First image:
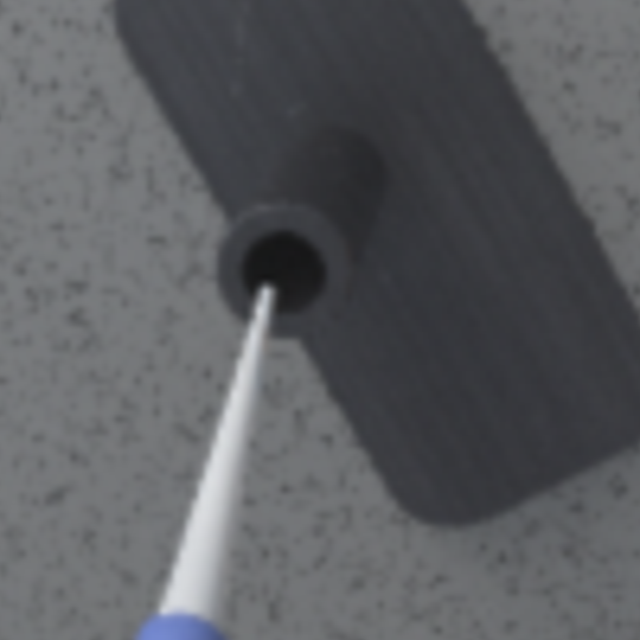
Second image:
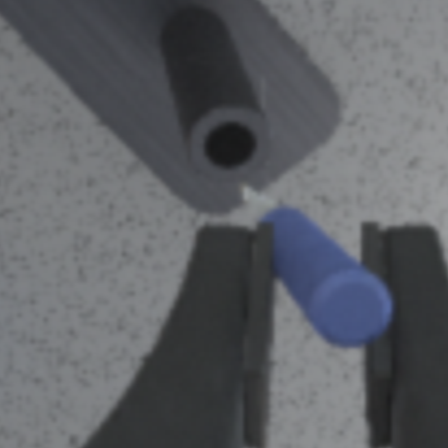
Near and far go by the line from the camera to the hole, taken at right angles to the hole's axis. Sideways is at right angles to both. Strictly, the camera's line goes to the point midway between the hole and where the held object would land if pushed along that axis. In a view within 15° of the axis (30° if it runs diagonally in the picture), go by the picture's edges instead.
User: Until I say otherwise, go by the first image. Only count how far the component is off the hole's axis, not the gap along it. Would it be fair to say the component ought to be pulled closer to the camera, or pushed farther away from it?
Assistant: pushed

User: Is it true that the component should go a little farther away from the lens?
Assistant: Yes

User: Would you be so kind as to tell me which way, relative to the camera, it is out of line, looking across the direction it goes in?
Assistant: Toward the camera

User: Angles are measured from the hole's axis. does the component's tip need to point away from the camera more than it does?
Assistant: yes

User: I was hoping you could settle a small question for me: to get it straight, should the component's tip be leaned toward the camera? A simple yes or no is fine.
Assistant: No
